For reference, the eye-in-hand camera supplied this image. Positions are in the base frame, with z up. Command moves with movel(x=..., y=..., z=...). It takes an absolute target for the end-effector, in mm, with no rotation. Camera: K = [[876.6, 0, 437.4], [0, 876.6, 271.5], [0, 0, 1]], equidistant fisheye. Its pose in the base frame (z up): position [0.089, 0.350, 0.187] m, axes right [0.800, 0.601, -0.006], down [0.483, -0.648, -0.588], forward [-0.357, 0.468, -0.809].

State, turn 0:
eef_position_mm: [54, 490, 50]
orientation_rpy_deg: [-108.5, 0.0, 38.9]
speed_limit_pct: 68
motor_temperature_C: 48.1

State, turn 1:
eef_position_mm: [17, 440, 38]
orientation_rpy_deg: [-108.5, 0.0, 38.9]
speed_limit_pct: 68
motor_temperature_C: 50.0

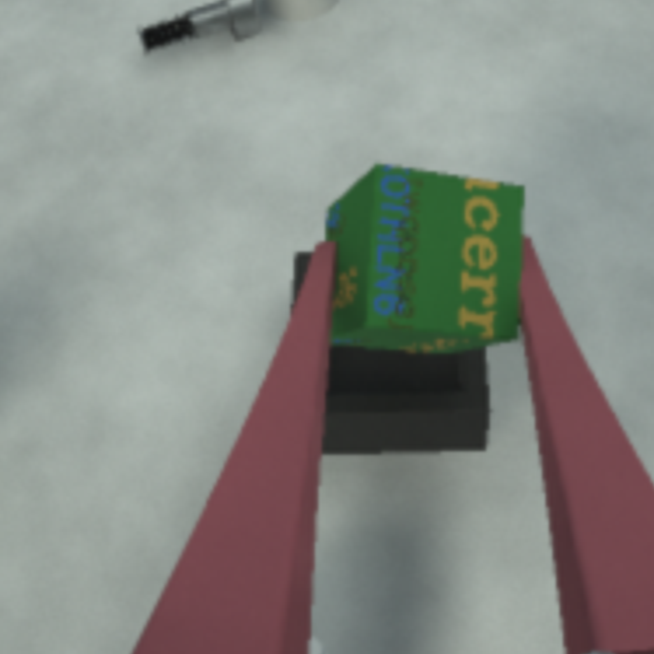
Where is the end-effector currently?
[17, 440, 38]
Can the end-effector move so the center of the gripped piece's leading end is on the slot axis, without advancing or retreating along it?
movel(x=16, y=440, z=38)
